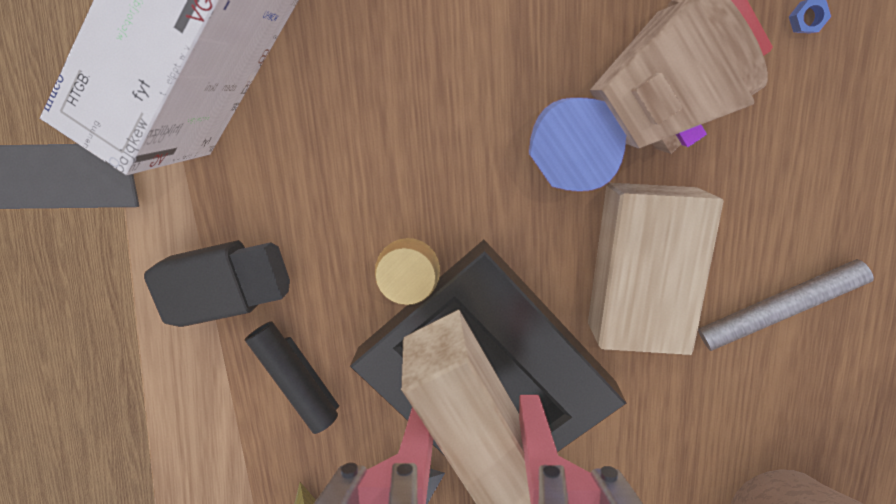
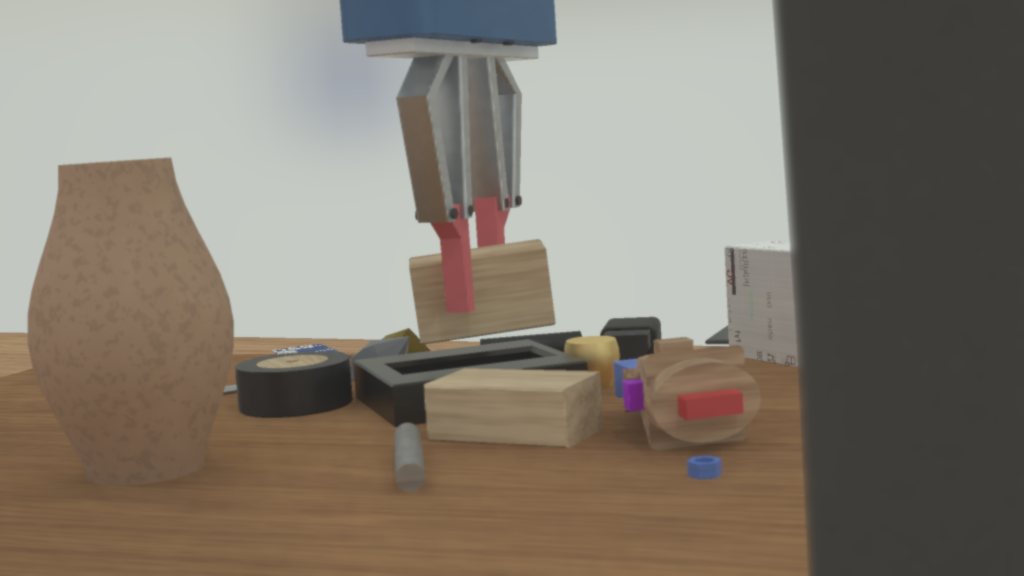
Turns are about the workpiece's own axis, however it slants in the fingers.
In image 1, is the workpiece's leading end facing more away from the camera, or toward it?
Away
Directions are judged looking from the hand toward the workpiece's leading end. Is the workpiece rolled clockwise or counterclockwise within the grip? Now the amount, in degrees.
26° counterclockwise
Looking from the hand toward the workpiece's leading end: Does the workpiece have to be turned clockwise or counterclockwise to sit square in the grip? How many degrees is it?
26° clockwise
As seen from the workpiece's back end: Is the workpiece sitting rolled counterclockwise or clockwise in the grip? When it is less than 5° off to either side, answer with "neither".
Counterclockwise
